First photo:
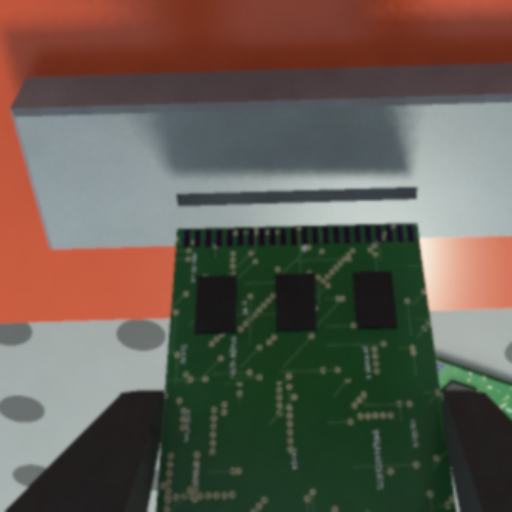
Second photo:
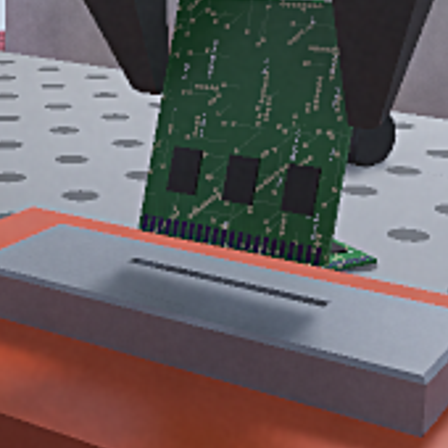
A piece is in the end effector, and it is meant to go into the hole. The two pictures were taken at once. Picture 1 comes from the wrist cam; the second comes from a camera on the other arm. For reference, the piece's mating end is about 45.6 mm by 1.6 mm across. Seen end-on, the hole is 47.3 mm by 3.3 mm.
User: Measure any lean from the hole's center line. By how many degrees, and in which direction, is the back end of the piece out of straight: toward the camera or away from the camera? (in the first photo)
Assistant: 18.8°, away from the camera
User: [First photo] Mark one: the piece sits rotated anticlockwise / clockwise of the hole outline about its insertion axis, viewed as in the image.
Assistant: clockwise
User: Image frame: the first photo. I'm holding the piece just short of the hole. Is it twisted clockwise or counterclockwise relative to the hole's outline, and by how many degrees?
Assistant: Clockwise, 1.5 degrees.
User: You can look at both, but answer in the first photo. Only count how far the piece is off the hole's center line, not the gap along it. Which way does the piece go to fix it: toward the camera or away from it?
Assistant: Toward the camera, 1.2 mm.
